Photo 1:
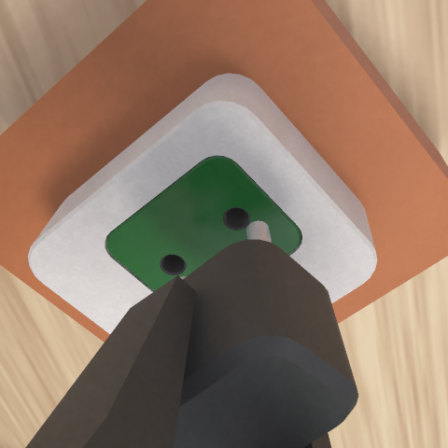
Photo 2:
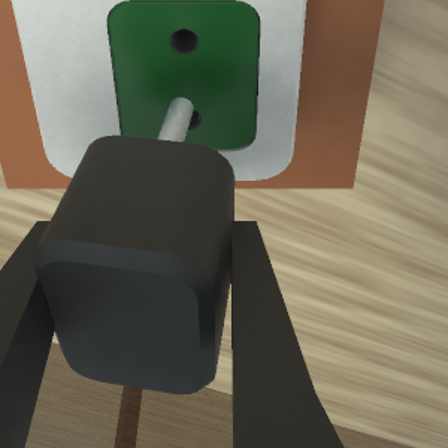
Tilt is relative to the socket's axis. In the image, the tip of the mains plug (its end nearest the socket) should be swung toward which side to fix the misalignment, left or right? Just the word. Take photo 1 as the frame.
right
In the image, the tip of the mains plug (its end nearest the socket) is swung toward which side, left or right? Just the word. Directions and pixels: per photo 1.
left
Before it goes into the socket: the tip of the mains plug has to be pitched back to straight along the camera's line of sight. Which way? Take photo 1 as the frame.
Away from the lens
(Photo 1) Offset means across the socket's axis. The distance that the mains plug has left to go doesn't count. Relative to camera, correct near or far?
Far
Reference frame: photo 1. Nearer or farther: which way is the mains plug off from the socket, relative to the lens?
Nearer
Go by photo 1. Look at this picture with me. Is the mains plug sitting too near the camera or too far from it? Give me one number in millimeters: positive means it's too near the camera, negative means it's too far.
+5 mm
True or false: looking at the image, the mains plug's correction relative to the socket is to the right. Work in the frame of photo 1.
False
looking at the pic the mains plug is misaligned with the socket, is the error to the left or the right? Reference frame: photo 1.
to the right
